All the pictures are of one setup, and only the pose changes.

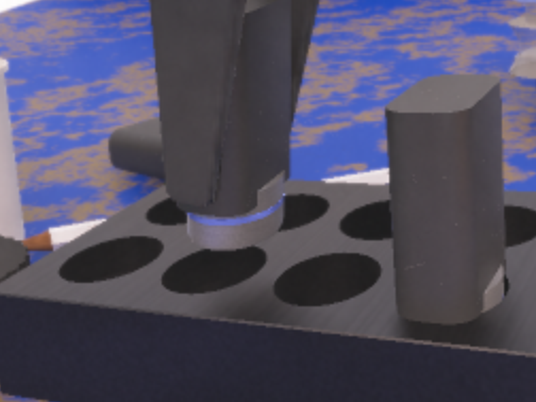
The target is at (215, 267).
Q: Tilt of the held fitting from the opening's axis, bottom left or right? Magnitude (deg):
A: left, 5°

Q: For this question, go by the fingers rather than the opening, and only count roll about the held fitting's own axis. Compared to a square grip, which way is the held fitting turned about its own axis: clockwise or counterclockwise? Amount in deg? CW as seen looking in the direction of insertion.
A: 0°

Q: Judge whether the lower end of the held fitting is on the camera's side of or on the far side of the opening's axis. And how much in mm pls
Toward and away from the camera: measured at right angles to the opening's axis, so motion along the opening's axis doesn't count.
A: camera's side, 4 mm

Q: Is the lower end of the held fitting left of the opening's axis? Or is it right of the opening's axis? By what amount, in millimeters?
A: right, 5 mm

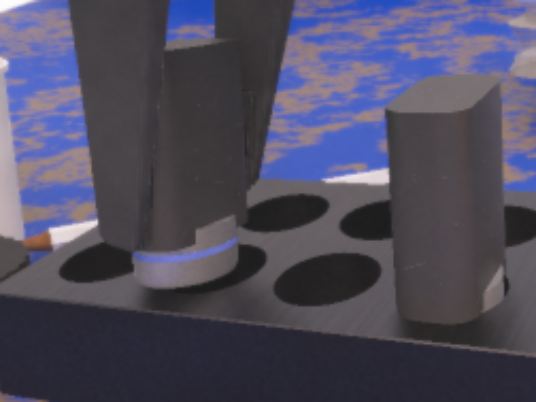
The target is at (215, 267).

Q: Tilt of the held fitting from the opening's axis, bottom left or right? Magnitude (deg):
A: left, 3°

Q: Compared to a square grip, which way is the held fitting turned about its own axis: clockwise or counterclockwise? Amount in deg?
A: 0°

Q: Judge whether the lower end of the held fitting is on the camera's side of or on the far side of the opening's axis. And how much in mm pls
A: camera's side, 4 mm

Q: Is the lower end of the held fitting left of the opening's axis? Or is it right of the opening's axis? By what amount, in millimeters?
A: left, 6 mm

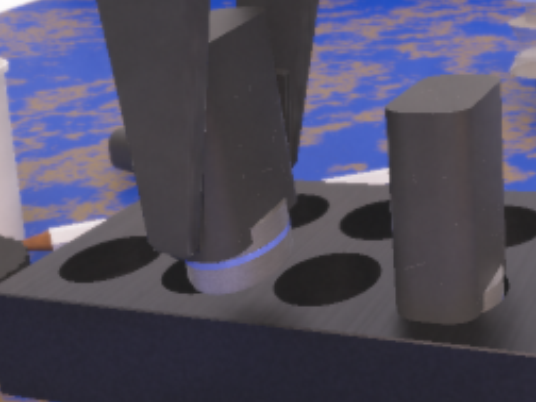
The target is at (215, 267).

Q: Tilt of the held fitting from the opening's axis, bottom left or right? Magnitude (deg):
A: right, 5°

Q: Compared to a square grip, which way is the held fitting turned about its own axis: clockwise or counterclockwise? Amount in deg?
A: 0°

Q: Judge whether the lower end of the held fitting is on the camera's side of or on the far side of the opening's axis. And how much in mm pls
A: camera's side, 19 mm

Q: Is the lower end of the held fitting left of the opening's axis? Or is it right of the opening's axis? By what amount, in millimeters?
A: right, 6 mm

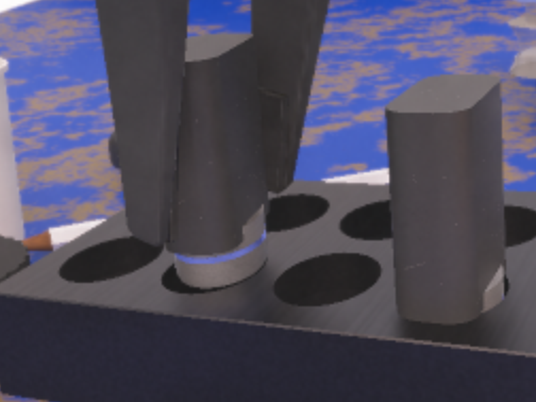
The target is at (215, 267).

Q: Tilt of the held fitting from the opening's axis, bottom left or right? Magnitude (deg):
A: 0°

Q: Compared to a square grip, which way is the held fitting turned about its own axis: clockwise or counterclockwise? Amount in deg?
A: counterclockwise, 22°

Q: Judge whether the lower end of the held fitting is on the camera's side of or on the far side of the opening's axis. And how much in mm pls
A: far side, 1 mm

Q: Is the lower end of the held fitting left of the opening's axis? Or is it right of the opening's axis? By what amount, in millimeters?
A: right, 2 mm

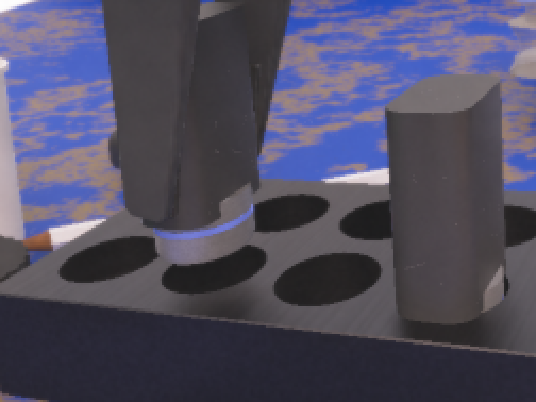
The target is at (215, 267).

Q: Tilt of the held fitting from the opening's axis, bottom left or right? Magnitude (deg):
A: 0°

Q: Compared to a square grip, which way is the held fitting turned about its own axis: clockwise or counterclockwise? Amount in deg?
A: 0°

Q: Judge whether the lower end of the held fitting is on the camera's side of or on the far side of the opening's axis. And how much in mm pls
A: camera's side, 5 mm

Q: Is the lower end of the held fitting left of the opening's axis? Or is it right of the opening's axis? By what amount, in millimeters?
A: left, 1 mm

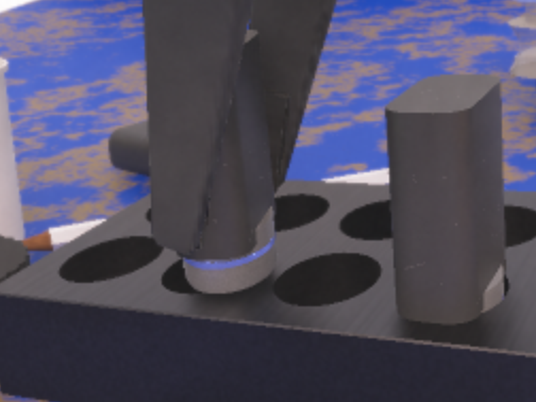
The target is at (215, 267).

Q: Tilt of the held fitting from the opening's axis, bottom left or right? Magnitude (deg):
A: right, 1°

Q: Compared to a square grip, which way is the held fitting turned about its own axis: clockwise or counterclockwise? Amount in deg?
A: counterclockwise, 12°

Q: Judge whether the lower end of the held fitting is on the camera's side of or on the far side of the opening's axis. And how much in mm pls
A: camera's side, 6 mm

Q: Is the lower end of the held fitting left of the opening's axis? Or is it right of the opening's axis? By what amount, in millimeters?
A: right, 4 mm

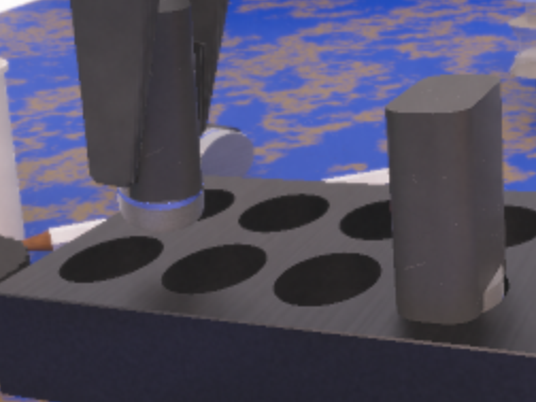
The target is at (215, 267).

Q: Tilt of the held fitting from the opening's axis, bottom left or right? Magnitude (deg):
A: left, 2°

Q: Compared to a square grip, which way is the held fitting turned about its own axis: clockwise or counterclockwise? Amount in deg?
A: counterclockwise, 29°

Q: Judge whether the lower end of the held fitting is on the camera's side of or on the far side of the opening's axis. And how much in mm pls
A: far side, 11 mm

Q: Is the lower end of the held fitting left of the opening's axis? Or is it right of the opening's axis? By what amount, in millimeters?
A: left, 10 mm

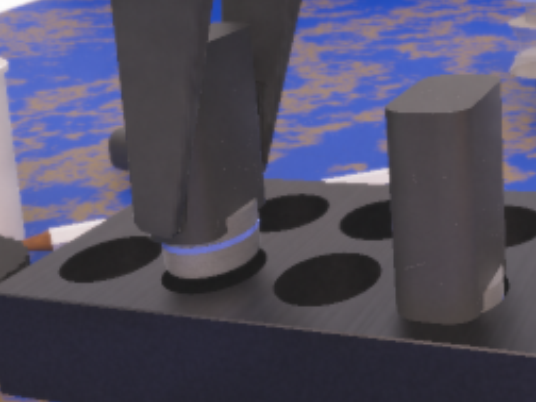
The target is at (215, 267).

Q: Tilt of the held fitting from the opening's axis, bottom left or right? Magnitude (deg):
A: 0°

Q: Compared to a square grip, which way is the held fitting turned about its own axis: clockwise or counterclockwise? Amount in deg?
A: 0°

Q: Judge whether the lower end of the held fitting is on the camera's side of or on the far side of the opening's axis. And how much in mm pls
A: 0 mm

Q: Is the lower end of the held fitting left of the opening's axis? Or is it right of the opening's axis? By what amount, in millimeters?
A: 0 mm
